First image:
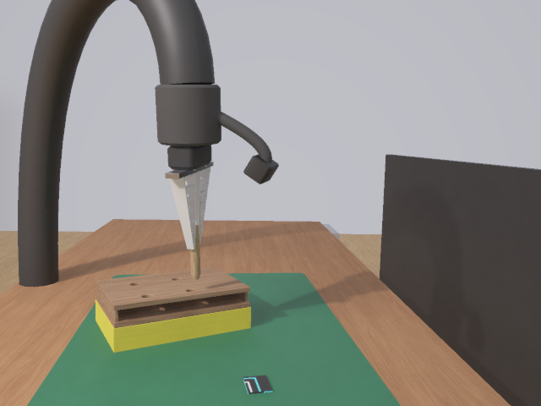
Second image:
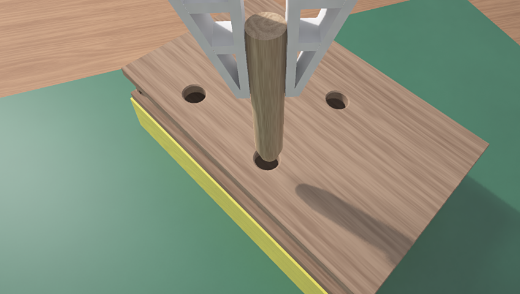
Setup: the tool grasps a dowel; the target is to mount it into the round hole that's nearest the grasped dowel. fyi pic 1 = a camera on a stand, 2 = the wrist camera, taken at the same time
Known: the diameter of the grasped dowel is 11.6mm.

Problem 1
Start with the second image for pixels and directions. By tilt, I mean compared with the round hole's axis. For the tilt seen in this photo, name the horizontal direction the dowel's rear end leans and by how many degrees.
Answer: Left, 5.5°
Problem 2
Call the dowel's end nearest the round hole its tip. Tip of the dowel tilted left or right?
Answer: Right
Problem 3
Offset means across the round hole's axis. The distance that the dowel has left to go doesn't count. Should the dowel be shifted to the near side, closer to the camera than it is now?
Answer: No
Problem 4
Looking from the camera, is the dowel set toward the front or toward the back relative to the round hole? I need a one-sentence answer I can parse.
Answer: It is set toward the front.
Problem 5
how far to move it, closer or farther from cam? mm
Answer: farther, 6.7 mm
